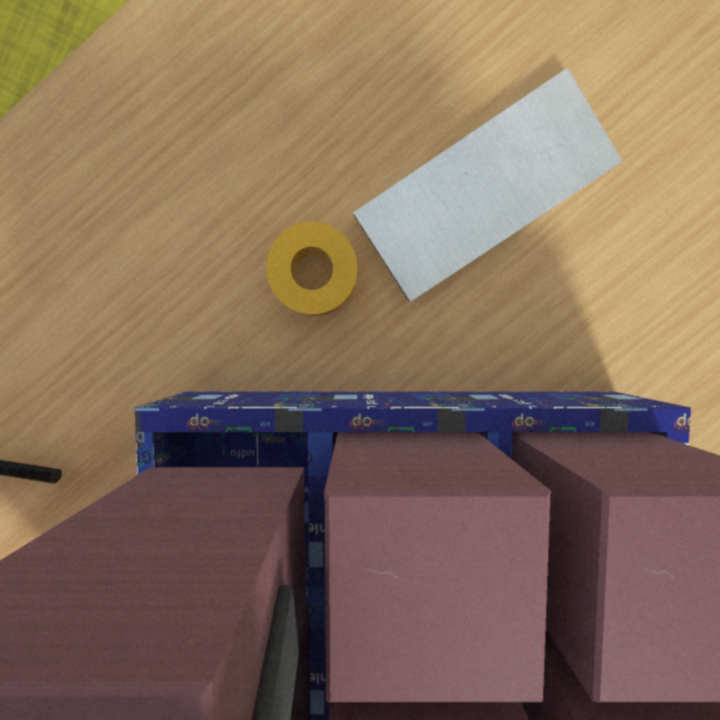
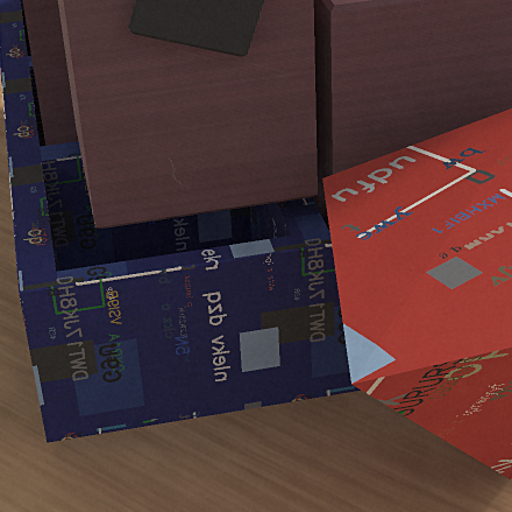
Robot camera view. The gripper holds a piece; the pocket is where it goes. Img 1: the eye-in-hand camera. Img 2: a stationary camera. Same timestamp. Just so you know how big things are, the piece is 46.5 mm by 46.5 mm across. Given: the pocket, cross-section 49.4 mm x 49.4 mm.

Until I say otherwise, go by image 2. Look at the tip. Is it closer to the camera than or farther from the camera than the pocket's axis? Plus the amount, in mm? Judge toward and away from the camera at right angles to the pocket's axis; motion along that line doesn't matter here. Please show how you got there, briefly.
Image 2: tip at (189, 163), pocket at (158, 195)
Image 1: tip at (229, 540), pocket at (231, 507)
Let g be the gap along the axis, d the offset away from image 2's camera, and s the offset to the right in image 2
s ≈ 7.6 mm
In image 2 it looks 6.4 mm out along the axis: 0.87 g + 0.49 d - 0.01 s = 6.4
In image 1 it looks 5.5 mm across the axis (right is positive): 0.86 d + 0.52 s = 5.5
Solving: g = 6.4 mm, d = 1.8 mm
=> 1.8 mm farther
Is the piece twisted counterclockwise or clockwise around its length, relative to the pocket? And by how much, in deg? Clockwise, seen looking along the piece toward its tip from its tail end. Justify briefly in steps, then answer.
Across its tip, its midline runs from (90, 177) to (287, 149)
Matched to the pocket, that would run from (90, 177) to (287, 149)
So it's rolled about 0°
=> 0°
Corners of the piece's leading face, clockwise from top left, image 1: (154, 469), (301, 469), (302, 609), (160, 609)
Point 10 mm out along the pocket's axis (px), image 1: (221, 521)
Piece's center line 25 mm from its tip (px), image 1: (198, 589)
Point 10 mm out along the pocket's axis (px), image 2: (154, 155)
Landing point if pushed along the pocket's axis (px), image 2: (191, 188)
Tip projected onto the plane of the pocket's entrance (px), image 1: (235, 531)
